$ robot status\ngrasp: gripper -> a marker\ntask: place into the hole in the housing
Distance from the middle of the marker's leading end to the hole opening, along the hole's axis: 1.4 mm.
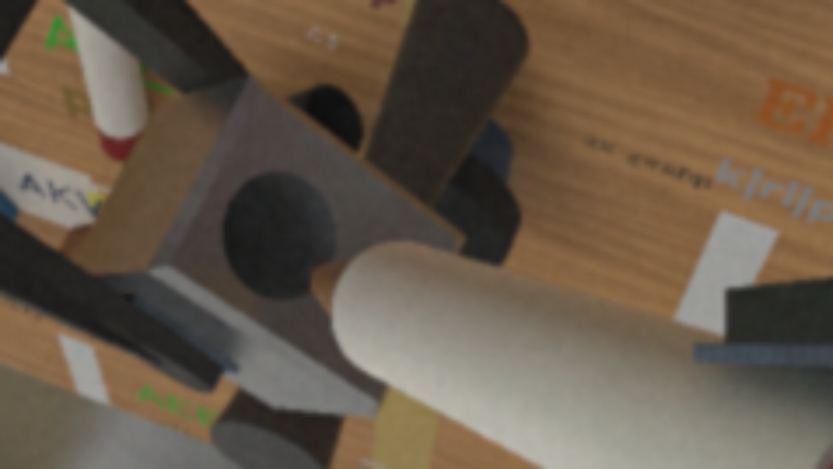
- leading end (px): (308, 273)
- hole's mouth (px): (280, 236)
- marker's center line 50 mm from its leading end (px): (484, 346)
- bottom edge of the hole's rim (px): (286, 300)
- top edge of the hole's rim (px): (274, 171)
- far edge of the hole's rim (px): (336, 232)
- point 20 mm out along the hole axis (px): (365, 227)
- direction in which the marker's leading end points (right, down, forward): [-0.38, -0.27, 0.88]
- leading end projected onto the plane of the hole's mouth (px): (303, 273)
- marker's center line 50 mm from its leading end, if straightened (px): (567, 258)
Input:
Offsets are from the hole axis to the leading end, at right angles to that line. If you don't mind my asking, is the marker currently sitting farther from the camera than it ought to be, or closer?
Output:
farther
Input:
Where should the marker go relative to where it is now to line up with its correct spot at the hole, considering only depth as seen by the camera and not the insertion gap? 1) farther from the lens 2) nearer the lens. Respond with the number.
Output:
2
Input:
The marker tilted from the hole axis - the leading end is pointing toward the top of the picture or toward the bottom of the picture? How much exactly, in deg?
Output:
up, 8°
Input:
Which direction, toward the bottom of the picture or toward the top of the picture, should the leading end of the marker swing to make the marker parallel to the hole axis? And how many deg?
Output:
down, 8°
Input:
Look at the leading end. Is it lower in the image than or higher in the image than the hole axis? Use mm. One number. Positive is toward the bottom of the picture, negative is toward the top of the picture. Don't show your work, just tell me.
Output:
+4.5
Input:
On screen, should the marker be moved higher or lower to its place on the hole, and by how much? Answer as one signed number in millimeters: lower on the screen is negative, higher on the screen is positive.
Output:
+4.5 mm
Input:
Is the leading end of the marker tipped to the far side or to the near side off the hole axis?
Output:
far side
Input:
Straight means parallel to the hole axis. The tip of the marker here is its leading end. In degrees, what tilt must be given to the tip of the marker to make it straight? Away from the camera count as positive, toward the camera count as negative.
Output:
-10°
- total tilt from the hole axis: 13°
